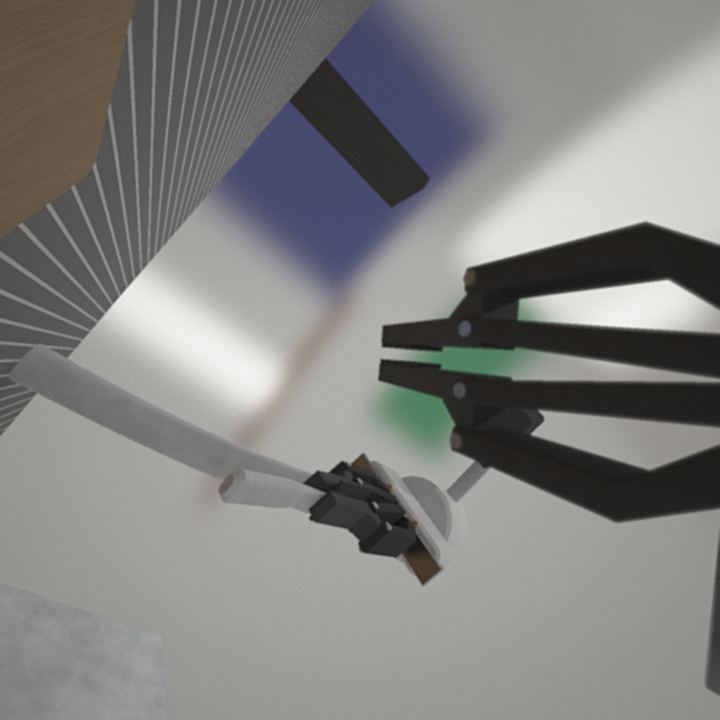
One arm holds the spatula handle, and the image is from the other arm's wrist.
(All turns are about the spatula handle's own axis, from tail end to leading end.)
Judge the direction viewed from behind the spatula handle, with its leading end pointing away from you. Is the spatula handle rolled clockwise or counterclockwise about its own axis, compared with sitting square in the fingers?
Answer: Clockwise
